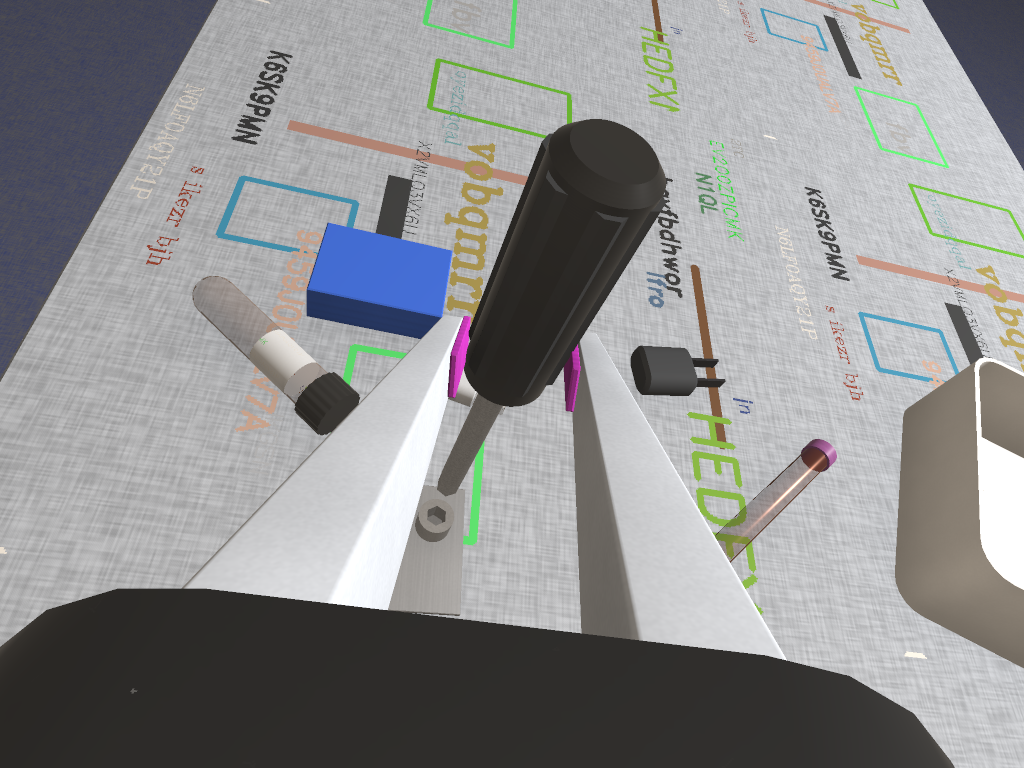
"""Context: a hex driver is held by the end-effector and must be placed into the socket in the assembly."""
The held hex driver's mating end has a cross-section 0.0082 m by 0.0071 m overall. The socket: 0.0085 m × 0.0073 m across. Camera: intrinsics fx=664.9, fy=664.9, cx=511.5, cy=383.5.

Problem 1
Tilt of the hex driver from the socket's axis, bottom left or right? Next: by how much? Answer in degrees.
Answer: Left, 2°

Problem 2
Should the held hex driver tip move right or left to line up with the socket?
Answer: Right

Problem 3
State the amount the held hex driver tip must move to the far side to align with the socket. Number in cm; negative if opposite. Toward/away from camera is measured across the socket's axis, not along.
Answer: -0.05

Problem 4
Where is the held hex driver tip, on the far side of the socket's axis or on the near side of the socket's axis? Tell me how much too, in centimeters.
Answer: Far side, 0.05 cm
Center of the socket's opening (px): (436, 515)
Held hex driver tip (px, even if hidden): (446, 486)
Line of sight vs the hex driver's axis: 26°
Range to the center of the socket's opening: 27.4 cm
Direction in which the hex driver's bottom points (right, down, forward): [-0.28, 0.53, 0.80]
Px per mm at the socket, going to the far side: 2.3
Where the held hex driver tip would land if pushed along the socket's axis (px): (435, 514)
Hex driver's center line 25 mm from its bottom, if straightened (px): (459, 456)
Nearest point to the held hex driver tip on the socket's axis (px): (447, 488)
